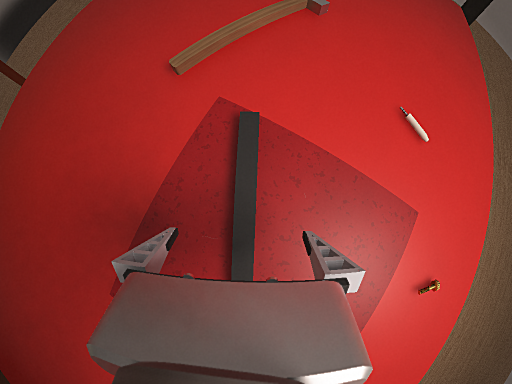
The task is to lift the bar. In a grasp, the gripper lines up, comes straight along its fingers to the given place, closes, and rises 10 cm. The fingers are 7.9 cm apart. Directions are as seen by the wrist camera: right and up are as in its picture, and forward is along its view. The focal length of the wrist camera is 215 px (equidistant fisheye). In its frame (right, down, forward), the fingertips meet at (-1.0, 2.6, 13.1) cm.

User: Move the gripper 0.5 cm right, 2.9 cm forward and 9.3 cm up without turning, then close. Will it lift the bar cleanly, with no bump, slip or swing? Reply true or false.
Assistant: false

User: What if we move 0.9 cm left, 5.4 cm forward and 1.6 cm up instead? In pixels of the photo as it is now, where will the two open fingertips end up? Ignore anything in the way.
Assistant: (189, 201) and (278, 203)

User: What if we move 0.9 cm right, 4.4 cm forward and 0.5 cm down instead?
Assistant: (207, 227) and (301, 229)
